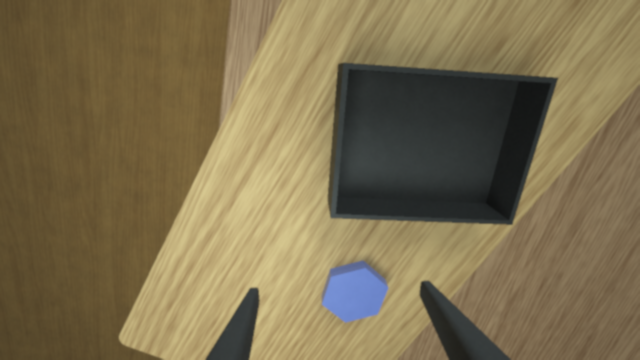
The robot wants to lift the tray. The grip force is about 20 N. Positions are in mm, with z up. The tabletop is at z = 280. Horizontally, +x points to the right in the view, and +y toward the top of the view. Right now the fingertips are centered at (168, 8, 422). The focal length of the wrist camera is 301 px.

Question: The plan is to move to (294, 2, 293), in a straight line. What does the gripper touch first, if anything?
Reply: The tray

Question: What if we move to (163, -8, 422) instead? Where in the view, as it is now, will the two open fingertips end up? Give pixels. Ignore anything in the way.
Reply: (252, 319) and (408, 312)

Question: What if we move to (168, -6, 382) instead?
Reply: (269, 268) and (395, 264)

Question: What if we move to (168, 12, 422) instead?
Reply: (258, 287) and (420, 281)

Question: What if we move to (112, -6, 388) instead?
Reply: (176, 276) and (309, 271)

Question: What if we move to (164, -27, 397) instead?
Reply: (262, 311) and (392, 306)

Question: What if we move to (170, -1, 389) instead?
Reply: (272, 267) and (403, 262)

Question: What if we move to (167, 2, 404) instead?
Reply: (262, 281) and (405, 275)

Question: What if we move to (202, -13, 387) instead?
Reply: (323, 279) and (448, 275)
